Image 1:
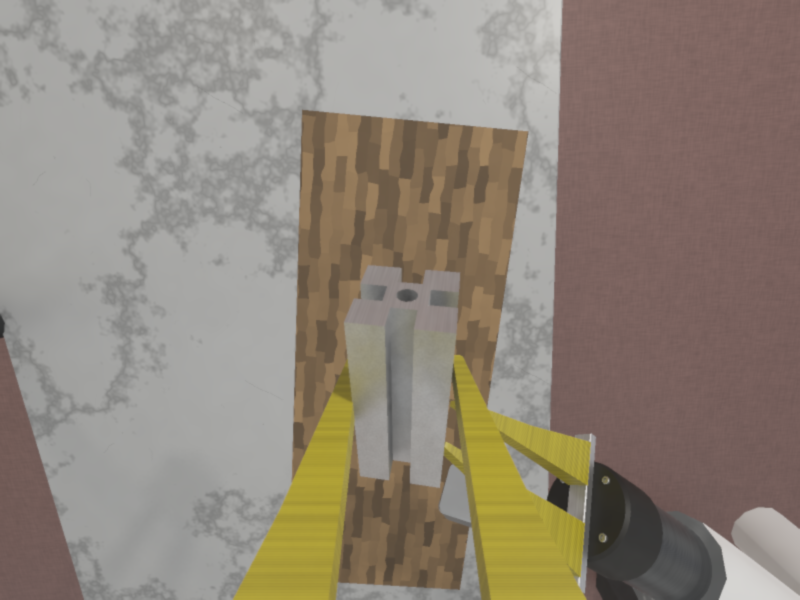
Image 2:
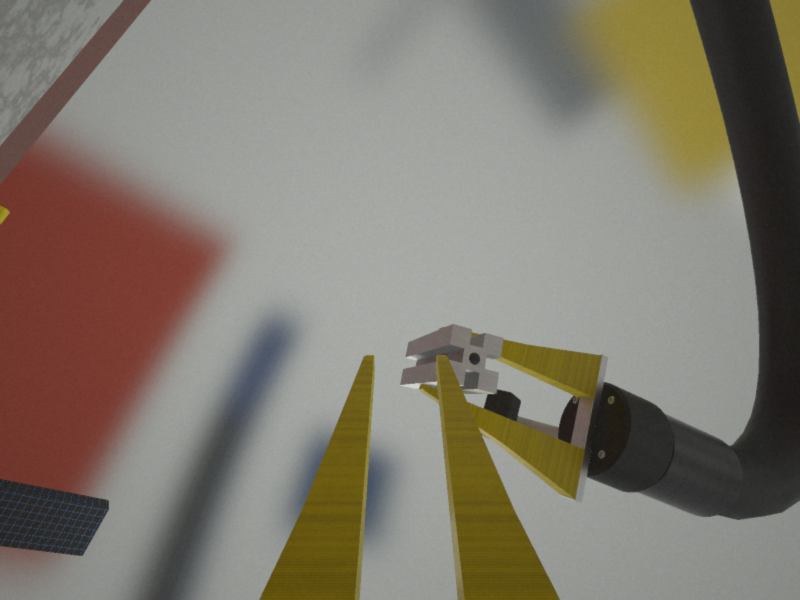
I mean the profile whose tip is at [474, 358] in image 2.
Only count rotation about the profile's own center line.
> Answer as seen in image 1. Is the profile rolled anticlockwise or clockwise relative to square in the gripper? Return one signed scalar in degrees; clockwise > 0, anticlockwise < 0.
8.8
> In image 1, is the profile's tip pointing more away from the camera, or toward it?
away
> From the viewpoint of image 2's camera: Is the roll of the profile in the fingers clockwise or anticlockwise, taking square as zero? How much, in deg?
anticlockwise, 8.8 degrees
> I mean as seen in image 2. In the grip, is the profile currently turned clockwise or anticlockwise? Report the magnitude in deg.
anticlockwise, 8.8 degrees
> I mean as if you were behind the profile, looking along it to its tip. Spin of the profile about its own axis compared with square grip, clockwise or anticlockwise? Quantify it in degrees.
clockwise, 8.8 degrees
